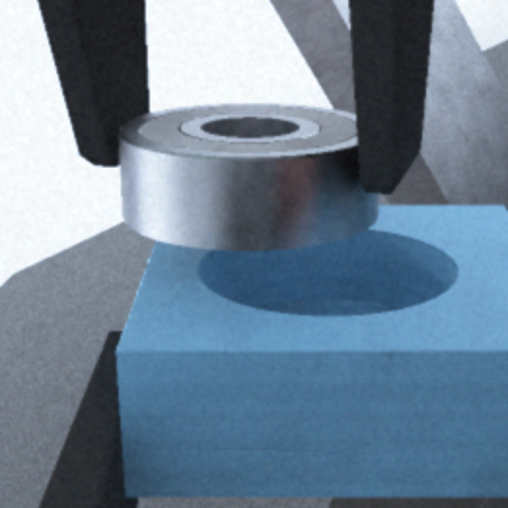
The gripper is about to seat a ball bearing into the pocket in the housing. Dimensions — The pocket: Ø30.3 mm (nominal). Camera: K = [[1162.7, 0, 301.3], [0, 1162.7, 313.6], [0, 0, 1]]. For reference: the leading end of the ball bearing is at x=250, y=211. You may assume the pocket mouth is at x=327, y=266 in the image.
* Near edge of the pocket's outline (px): x=332, y=316
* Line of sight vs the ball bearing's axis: 74°
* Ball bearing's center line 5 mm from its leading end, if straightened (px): x=250, y=170
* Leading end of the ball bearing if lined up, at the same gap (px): x=328, y=219
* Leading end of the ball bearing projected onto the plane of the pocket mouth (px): x=251, y=258
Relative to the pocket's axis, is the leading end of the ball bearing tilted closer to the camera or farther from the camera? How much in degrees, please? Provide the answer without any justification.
1° closer
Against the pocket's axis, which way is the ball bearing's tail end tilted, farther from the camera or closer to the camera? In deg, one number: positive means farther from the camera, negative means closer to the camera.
1
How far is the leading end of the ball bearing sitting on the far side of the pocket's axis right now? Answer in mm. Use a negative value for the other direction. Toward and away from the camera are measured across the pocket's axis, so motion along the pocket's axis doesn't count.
3.1
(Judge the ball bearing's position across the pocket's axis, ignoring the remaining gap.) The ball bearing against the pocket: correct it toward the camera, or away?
toward the camera
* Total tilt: 1°
